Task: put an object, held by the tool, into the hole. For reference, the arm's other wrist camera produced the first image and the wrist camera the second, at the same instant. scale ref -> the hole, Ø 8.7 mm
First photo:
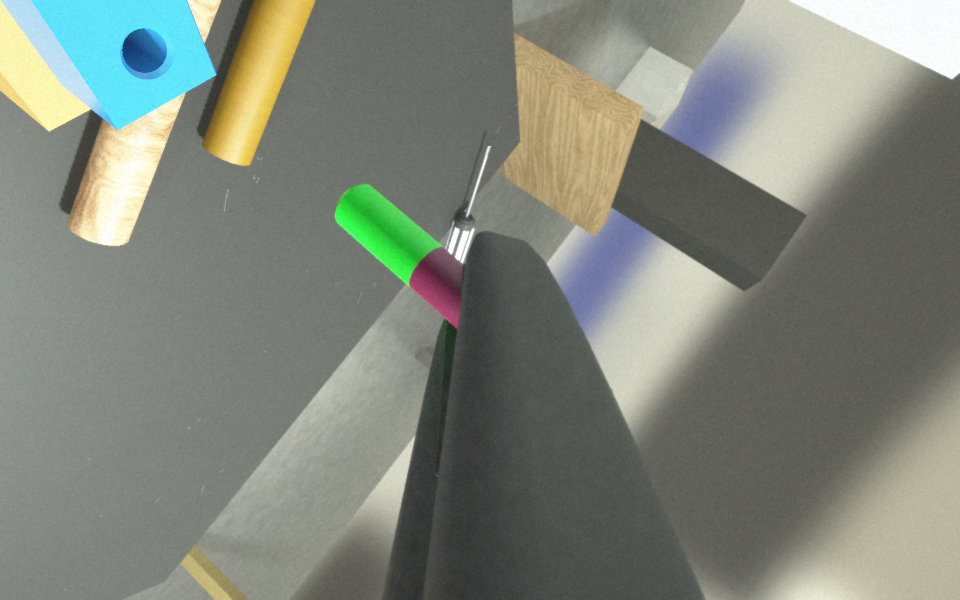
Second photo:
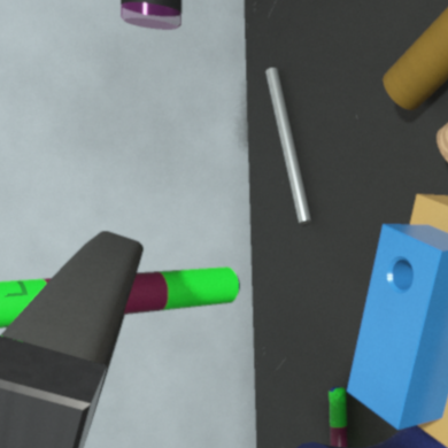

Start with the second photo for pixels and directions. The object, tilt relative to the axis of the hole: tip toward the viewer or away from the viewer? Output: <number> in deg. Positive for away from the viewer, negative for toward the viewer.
+4
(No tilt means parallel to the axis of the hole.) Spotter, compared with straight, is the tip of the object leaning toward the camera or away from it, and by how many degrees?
Away from the camera, 4°
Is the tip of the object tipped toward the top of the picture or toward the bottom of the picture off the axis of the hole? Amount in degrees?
1° up
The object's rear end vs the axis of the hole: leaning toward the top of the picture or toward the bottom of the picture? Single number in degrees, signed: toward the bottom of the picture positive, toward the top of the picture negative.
+1
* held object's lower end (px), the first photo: (349, 200)
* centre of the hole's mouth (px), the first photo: (148, 53)
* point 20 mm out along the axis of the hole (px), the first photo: (217, 103)
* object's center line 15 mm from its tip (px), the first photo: (410, 253)
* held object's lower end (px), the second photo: (232, 284)
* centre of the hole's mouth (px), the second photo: (400, 274)
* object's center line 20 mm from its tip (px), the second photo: (153, 291)
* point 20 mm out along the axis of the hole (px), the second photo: (345, 278)
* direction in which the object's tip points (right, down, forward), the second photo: [0.70, -0.07, 0.71]
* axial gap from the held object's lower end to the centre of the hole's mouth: 54.0 mm
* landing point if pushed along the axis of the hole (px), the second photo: (400, 274)
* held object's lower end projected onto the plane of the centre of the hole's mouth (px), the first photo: (148, 53)
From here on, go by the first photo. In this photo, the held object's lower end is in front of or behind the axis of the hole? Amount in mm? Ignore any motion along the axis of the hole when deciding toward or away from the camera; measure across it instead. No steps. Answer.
0.0 mm
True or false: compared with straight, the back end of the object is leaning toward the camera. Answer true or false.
true
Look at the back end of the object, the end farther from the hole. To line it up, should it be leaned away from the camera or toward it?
Away
